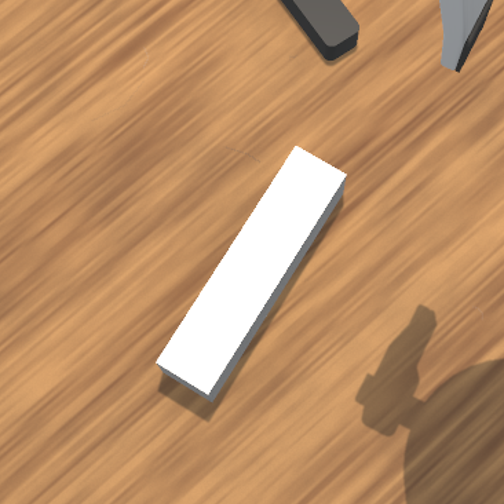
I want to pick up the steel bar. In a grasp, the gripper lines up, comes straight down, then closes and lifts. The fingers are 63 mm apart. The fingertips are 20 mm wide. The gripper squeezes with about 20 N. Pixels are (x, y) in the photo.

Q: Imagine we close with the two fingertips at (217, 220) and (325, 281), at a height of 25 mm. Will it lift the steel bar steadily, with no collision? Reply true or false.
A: true
